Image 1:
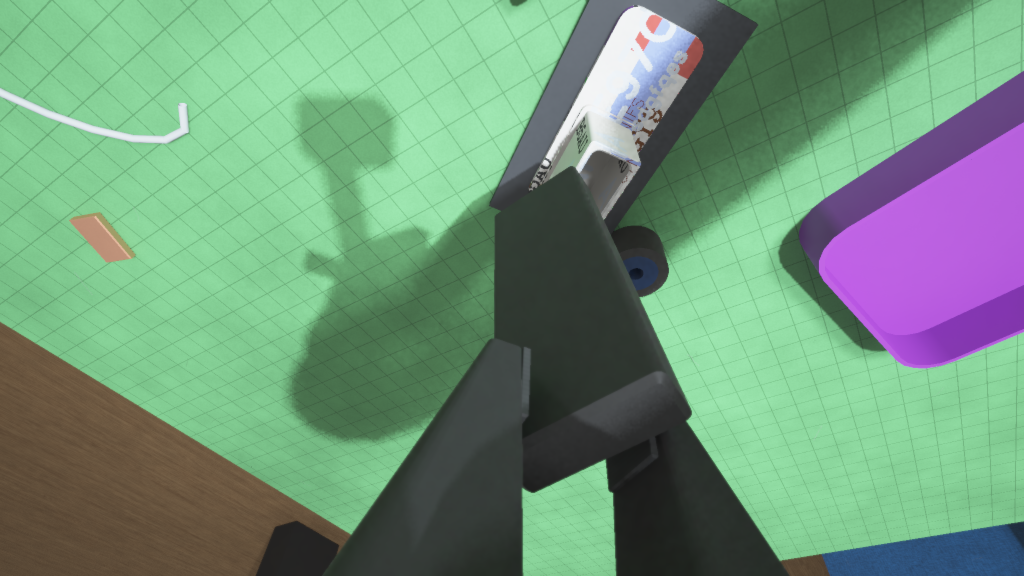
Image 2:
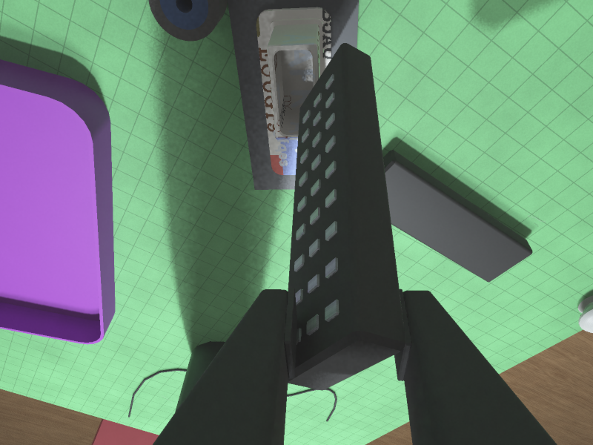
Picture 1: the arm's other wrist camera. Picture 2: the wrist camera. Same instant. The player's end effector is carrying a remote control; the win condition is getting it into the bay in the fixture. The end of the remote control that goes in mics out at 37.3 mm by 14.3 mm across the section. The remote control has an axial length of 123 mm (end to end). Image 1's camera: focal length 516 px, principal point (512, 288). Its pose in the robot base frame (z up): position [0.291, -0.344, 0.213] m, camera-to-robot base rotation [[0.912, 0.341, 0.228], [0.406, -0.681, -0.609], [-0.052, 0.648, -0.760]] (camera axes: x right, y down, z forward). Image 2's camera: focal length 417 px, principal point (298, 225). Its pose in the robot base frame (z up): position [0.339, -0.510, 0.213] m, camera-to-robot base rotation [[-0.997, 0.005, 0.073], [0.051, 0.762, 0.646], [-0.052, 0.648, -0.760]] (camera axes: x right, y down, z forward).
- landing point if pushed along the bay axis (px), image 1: (541, 196)
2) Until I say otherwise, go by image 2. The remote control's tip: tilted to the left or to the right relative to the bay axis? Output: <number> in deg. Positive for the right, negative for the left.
-1
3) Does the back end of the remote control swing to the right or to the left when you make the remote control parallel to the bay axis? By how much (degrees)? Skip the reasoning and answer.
1 degree left
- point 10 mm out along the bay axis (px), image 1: (589, 212)
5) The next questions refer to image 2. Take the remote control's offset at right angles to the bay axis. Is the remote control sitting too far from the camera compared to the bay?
No
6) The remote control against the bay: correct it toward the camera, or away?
away
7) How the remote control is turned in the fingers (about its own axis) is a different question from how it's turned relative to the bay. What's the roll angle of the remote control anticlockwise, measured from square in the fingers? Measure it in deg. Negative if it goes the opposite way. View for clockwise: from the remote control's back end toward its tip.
-31
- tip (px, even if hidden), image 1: (541, 204)
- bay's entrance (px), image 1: (588, 199)
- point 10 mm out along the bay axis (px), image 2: (293, 105)
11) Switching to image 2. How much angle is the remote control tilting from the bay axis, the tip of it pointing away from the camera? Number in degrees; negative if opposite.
-11
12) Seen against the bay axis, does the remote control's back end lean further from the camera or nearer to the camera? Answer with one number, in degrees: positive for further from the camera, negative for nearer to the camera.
+11
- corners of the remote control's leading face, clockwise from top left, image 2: (344, 43), (367, 57), (324, 117), (302, 107)
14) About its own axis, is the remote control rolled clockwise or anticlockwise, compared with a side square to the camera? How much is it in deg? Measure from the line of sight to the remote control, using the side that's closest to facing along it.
33 degrees clockwise
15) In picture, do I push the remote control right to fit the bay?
No
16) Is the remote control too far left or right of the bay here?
right
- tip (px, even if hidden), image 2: (333, 83)
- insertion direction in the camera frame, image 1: [0.05, -0.65, 0.76]
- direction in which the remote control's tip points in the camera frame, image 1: [-0.03, -0.51, 0.86]
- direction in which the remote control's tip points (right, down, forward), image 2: [0.04, -0.78, 0.62]
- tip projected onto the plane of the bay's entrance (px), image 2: (333, 78)
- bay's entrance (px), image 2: (295, 95)
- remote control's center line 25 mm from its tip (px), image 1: (547, 230)
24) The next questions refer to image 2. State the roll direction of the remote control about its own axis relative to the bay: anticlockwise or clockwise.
clockwise
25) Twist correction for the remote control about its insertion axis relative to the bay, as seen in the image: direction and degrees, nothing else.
counterclockwise 31°
